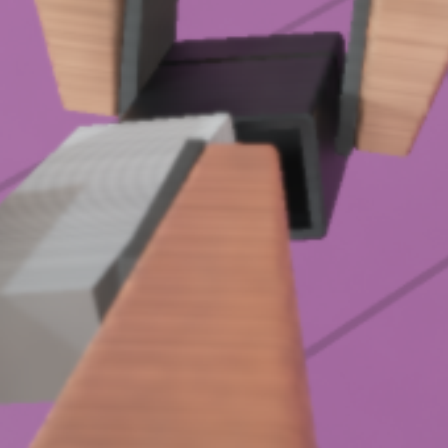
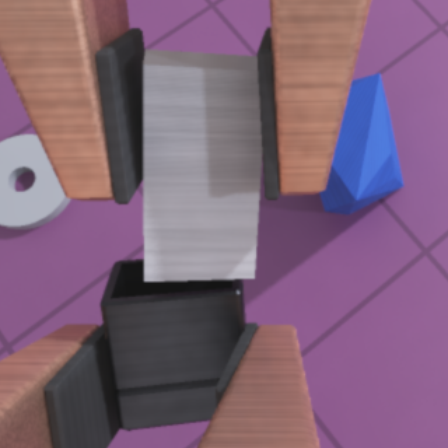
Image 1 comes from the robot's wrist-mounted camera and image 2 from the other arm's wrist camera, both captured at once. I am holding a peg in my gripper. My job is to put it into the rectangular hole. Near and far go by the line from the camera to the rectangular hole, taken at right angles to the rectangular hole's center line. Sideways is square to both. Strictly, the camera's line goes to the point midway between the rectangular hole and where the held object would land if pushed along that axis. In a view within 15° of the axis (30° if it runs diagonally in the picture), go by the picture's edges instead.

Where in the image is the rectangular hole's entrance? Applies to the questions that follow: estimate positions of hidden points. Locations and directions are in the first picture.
[220, 184]

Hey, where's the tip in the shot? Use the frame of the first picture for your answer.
[163, 164]

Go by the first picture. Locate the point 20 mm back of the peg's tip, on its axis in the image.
[72, 272]

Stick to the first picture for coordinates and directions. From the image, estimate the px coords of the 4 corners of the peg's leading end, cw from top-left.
[79, 126], [229, 114], [247, 201], [99, 212]

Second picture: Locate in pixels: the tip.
[199, 264]

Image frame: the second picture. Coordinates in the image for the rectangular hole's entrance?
[175, 275]

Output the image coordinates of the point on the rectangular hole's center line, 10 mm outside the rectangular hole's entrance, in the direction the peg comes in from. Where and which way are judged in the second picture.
[168, 216]

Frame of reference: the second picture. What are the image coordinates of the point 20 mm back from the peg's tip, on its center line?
[203, 137]

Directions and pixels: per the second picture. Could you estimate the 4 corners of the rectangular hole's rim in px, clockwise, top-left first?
[121, 263], [232, 254], [232, 288], [110, 298]

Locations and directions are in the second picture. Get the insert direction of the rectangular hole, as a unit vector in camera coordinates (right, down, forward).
[-0.01, 0.93, 0.36]

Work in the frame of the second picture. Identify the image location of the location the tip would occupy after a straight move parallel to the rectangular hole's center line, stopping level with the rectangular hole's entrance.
[201, 286]

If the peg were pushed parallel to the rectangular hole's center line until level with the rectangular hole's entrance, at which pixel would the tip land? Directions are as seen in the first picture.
[173, 146]

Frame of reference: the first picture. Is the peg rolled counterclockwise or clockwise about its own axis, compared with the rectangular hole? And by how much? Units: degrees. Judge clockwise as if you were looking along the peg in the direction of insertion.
4° counterclockwise

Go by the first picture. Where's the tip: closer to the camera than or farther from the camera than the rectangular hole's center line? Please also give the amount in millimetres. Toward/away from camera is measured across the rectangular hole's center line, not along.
1.5 mm closer

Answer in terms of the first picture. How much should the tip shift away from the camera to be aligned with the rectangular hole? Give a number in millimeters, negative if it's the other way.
1.5

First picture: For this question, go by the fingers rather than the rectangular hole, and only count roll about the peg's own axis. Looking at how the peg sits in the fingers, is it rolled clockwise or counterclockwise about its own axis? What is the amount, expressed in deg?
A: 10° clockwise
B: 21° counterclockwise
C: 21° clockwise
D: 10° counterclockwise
D

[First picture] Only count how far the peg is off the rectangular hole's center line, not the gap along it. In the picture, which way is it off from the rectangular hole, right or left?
left

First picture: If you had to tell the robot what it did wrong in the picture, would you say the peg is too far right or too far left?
I'd say it's too far left.

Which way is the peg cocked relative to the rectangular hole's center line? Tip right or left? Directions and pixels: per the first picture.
Right

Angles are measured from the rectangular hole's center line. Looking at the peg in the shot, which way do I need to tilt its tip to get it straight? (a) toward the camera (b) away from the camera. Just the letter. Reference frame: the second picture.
a

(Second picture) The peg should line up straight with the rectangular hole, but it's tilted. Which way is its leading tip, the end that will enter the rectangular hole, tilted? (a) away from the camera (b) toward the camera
a
